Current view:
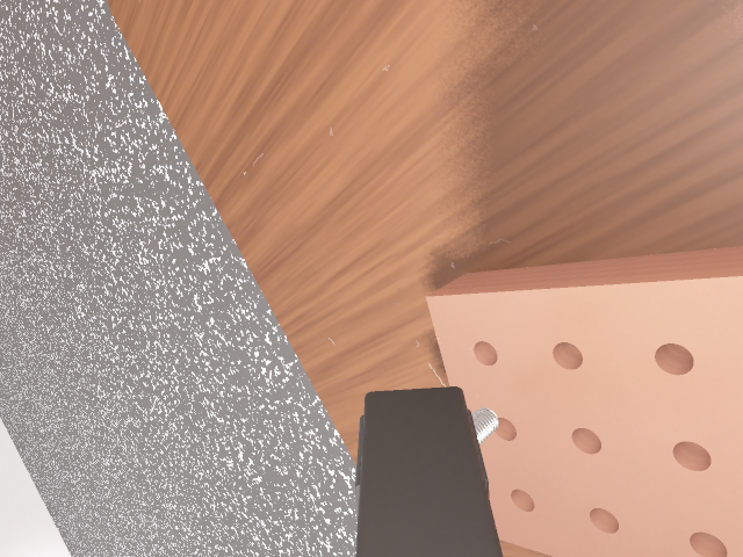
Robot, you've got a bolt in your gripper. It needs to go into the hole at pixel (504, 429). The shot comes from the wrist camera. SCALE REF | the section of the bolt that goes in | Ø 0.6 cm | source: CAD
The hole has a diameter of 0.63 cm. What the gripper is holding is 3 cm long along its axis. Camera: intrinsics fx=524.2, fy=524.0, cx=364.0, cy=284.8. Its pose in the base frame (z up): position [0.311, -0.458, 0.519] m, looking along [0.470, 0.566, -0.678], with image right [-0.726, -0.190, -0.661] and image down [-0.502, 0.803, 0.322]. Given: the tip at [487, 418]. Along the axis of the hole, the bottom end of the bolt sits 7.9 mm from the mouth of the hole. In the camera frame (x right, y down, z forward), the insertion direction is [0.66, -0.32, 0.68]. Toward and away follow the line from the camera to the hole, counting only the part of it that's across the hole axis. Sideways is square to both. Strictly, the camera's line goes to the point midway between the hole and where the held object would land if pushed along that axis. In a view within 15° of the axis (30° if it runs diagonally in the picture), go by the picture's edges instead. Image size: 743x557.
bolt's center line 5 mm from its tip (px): [476, 428]
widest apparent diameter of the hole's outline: 28 px
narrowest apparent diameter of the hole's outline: 18 px
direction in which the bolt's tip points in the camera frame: [0.66, -0.29, 0.69]
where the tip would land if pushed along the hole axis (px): [504, 402]
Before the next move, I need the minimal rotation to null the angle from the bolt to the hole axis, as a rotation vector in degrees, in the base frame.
[-2, -1, 0]
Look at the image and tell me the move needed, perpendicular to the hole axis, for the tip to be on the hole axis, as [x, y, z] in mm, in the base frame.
[-2.9, 7.2, 0.0]
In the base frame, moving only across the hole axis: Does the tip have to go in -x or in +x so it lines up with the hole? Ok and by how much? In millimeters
2.9 mm -x
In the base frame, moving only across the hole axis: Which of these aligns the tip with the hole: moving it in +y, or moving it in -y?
+y
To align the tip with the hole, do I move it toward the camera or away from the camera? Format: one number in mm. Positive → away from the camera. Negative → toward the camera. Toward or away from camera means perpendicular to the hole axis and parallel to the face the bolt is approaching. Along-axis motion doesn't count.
6.5
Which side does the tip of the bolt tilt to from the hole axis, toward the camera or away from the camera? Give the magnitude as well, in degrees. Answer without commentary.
1.8° away
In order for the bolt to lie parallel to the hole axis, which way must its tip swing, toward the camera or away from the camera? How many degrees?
1.8° toward
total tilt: 2.0°
